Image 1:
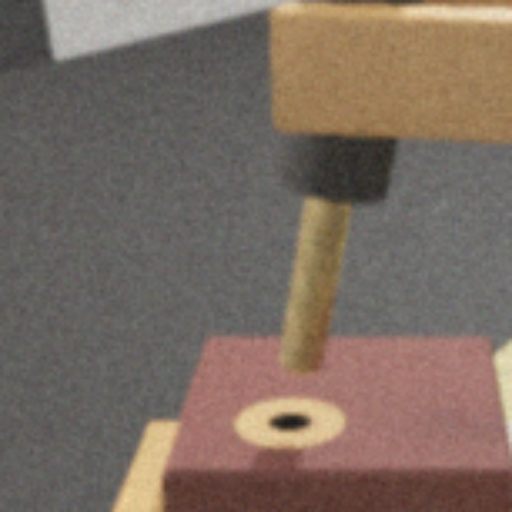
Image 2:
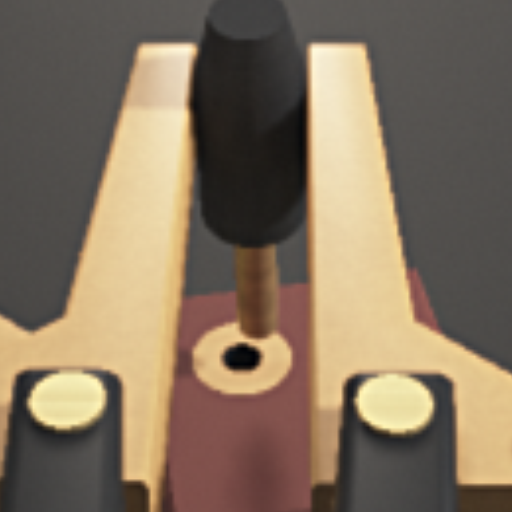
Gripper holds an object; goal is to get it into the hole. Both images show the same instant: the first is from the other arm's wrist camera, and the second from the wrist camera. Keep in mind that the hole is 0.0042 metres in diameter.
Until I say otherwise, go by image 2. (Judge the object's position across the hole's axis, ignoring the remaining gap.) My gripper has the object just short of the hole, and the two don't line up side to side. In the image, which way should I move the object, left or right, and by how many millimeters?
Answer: Left, 1.6 mm
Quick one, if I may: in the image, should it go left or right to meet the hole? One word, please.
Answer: left
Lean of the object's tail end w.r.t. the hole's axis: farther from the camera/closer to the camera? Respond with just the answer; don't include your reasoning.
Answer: Closer
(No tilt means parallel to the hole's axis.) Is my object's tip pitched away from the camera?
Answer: Yes.
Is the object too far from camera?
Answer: No
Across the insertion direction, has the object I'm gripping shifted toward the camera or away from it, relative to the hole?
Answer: It has shifted toward the camera.
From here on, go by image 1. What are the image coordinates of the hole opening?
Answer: (290, 422)
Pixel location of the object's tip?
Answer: (300, 368)
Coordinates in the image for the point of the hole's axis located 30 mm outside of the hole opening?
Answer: (280, 101)
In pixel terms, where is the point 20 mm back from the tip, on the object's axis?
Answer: (335, 162)
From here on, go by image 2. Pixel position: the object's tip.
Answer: (257, 326)
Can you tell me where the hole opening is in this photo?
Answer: (242, 358)
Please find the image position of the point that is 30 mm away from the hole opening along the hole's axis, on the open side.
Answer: (235, 114)
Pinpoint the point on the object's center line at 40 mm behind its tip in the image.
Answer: (248, 28)
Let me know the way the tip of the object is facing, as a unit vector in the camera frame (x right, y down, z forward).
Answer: [0.03, 0.78, 0.63]
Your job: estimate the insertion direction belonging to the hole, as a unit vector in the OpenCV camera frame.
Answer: [0.02, 0.88, 0.48]
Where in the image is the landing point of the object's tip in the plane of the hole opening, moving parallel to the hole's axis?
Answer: (258, 363)
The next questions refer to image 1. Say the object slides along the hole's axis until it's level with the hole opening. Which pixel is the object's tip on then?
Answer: (301, 415)
